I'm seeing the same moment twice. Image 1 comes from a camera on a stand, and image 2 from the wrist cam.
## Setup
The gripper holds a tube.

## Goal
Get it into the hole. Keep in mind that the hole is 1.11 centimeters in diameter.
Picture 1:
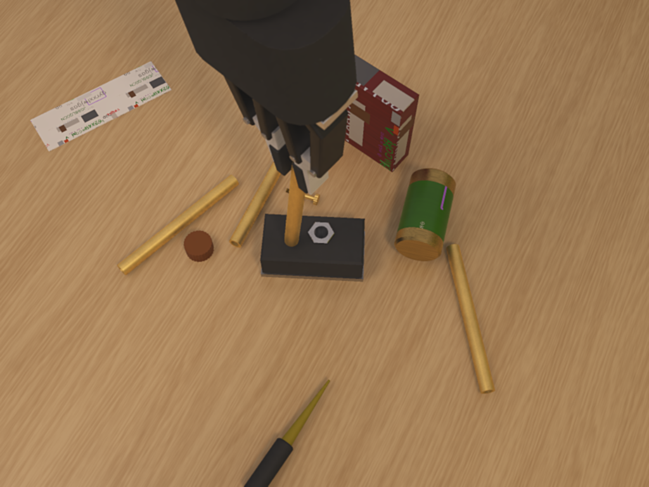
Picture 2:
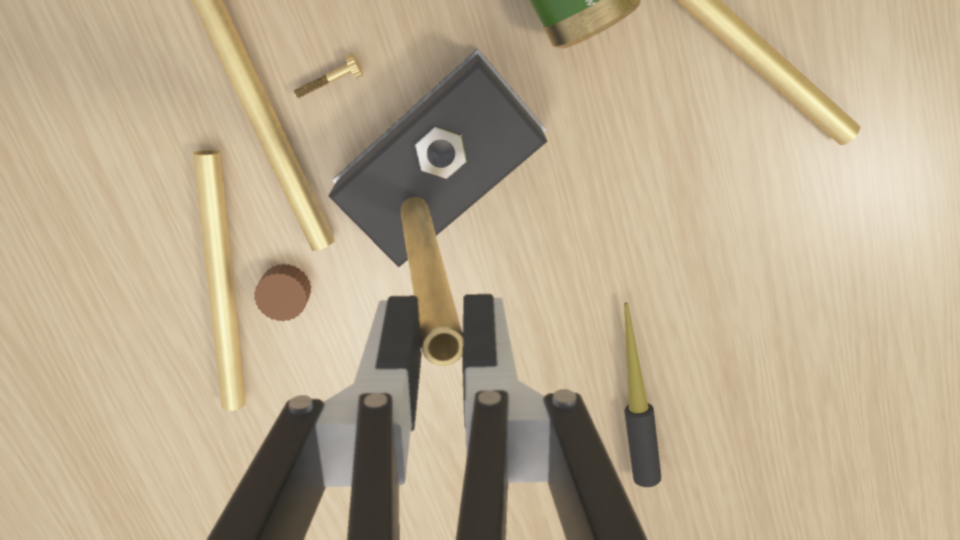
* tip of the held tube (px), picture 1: (291, 240)
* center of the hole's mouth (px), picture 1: (321, 232)
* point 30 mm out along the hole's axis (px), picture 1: (321, 213)
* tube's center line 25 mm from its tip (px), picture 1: (293, 226)
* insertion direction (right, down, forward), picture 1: [0.00, 0.45, 0.89]
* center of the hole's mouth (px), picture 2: (440, 153)
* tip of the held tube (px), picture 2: (414, 210)
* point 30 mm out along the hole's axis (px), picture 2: (438, 173)
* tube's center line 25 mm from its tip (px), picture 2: (418, 230)
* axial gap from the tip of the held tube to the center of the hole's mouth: 2.7 mm
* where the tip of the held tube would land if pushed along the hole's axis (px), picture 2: (414, 208)
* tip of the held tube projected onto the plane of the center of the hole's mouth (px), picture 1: (291, 241)

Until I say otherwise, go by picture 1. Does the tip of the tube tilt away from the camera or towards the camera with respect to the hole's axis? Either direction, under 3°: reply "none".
away

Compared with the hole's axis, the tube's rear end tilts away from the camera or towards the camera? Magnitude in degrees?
5° towards

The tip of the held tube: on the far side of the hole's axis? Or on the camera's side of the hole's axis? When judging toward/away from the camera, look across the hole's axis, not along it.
camera's side

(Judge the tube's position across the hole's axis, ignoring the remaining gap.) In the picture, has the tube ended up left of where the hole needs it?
Yes

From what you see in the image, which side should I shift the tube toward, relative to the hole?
The right

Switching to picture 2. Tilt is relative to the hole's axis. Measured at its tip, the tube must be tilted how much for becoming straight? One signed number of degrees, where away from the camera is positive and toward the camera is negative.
-2°

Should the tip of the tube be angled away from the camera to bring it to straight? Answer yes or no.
no

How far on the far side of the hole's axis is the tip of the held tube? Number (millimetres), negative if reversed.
23.1

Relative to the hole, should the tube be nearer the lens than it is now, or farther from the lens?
Nearer
